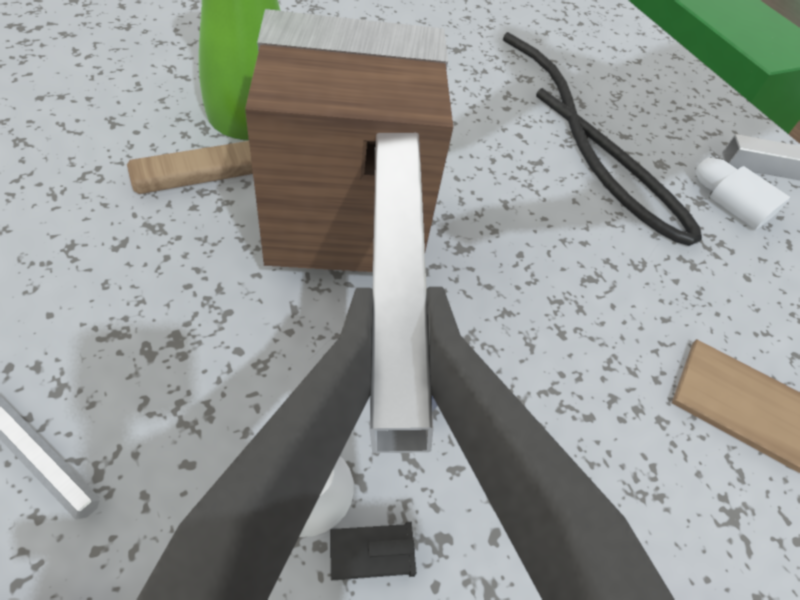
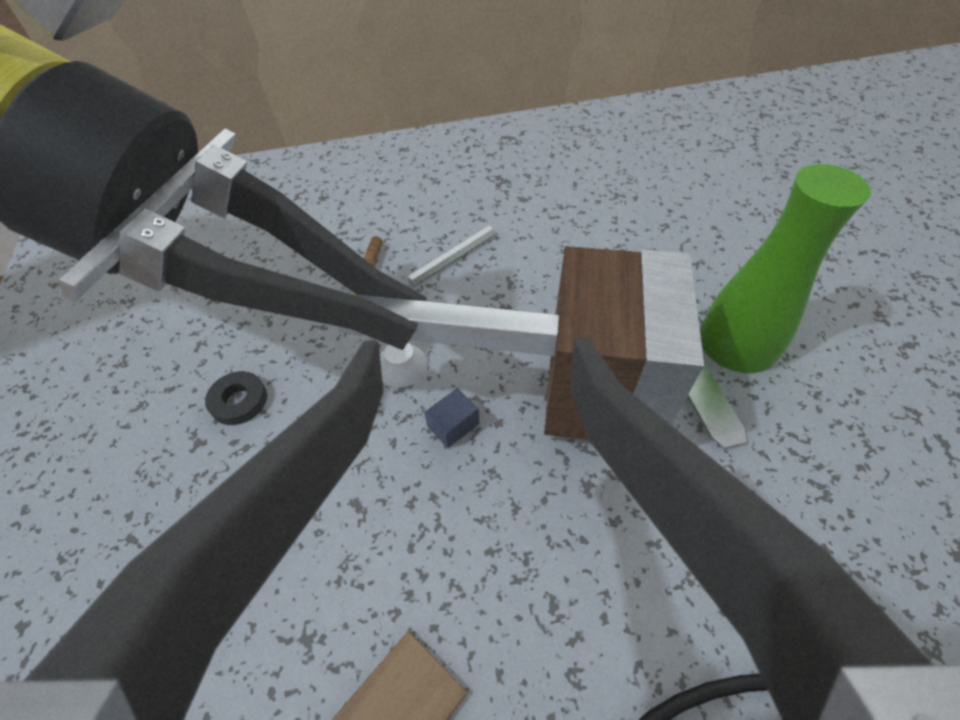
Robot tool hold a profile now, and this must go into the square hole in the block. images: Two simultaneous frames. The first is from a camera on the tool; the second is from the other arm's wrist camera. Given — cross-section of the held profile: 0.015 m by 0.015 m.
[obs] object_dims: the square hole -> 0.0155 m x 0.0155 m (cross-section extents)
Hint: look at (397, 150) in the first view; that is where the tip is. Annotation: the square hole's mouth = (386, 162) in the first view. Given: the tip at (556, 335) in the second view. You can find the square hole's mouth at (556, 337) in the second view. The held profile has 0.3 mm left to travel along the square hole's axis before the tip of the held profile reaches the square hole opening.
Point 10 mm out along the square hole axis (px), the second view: (536, 336)
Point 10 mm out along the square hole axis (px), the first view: (386, 181)
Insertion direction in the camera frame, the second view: [0.99, 0.10, -0.10]
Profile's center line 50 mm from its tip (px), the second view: (456, 325)
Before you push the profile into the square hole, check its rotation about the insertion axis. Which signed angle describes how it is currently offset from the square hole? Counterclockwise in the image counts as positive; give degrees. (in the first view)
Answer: +7.0°
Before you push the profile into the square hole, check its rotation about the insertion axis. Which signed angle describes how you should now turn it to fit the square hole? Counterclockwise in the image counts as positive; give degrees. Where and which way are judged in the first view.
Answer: -7.0°
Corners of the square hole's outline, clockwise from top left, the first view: (366, 143), (410, 147), (404, 180), (364, 177)
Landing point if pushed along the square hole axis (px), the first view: (397, 150)
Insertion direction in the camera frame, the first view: [-0.02, -0.81, 0.59]
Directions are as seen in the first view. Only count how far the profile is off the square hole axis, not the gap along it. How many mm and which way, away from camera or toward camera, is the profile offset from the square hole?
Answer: 5.5 mm toward the camera.
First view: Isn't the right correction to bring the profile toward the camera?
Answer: No
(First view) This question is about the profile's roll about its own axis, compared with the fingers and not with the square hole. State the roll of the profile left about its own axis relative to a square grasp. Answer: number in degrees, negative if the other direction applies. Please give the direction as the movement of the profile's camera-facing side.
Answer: 0.0
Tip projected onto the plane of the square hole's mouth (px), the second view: (556, 335)
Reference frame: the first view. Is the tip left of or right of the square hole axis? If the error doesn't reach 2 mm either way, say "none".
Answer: Right
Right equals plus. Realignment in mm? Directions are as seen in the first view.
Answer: -4.1 mm
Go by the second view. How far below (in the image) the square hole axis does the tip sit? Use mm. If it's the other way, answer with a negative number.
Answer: -1.1
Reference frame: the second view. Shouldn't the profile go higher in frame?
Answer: No
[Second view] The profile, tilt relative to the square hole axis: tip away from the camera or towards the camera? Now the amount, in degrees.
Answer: Towards, 0.2 deg
